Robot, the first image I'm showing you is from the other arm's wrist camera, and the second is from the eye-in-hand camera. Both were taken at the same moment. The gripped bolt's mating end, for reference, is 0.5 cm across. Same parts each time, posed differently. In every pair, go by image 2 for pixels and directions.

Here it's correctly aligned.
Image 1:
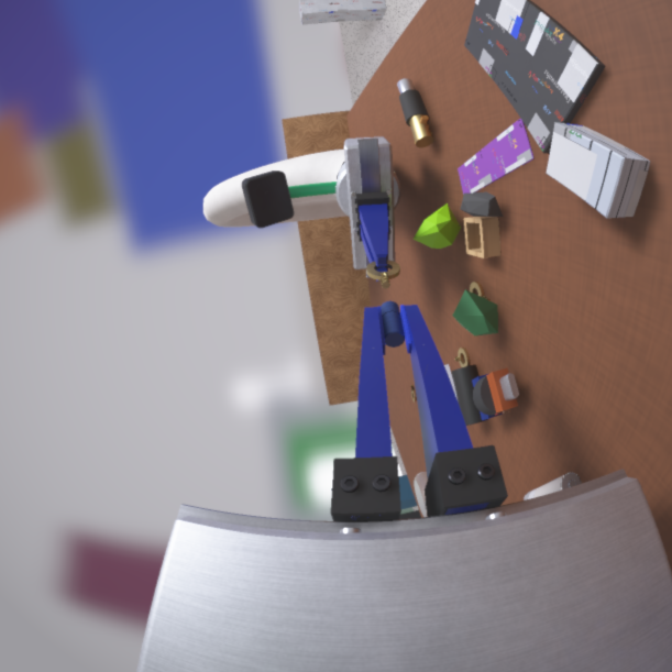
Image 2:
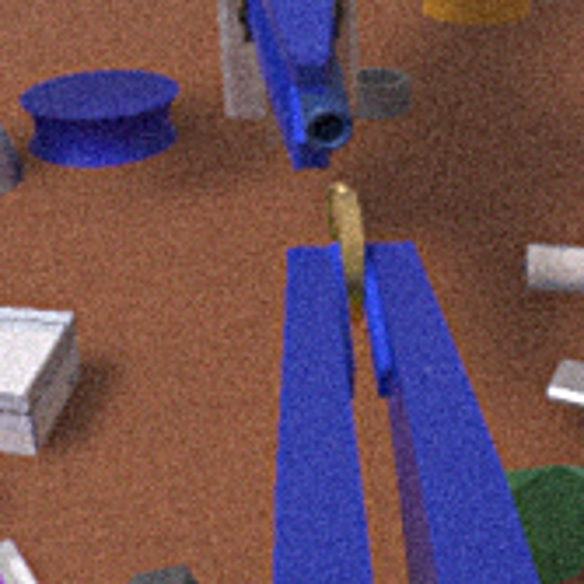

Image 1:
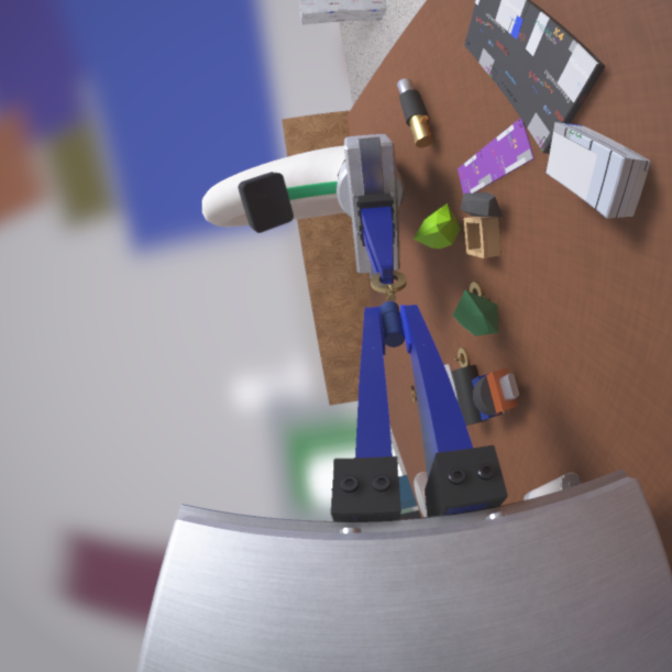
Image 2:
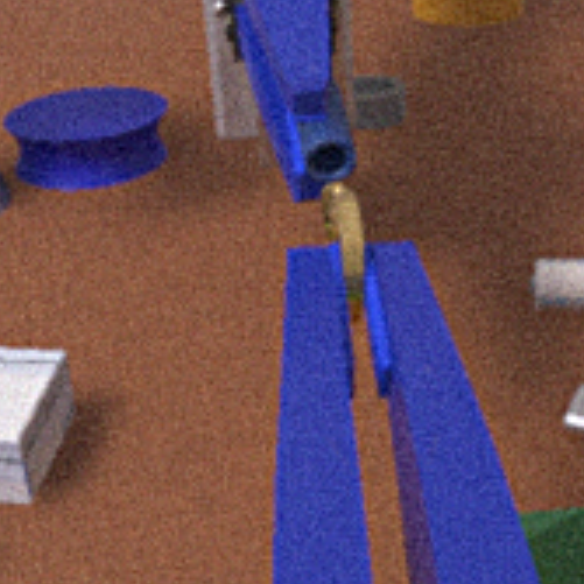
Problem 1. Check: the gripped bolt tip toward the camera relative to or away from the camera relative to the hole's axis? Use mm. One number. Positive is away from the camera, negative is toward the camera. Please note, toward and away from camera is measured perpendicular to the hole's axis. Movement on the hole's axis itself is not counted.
+1.6

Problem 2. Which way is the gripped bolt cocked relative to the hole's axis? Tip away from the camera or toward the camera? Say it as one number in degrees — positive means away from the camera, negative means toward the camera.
-1
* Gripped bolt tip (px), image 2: (335, 195)
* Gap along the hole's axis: 8.0 mm

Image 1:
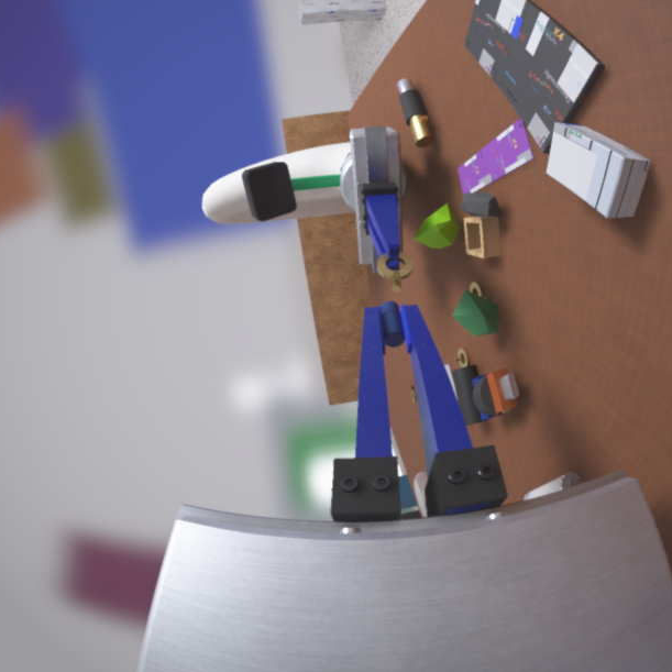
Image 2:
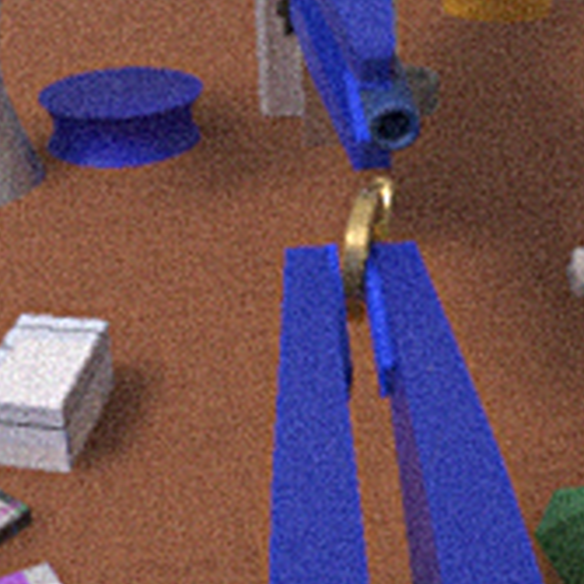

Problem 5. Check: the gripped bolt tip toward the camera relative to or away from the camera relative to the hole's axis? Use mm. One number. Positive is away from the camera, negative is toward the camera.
+4.1
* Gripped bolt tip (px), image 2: (384, 191)
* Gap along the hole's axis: 11.8 mm

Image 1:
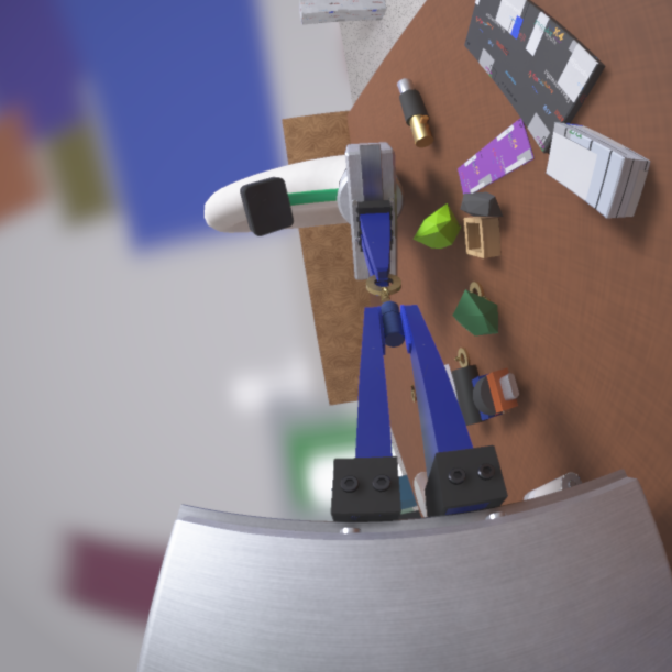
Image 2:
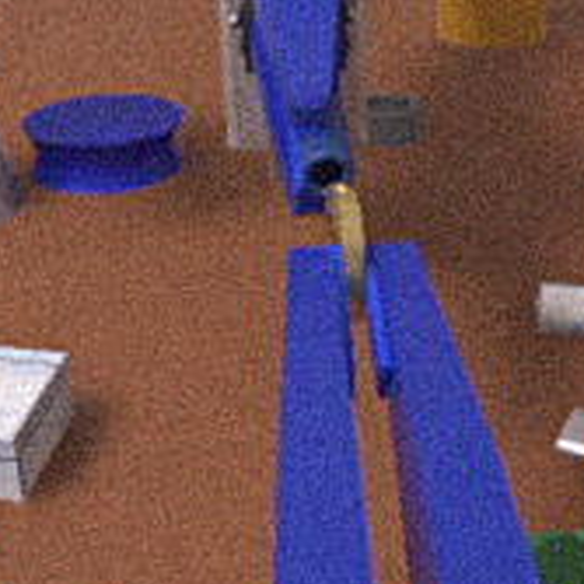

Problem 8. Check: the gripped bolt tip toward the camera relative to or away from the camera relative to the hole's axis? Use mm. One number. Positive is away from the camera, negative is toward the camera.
-1.0

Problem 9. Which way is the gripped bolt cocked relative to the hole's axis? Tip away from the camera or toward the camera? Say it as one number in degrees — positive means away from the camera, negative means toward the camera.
-1
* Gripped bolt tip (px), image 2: (339, 195)
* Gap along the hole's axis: 8.2 mm
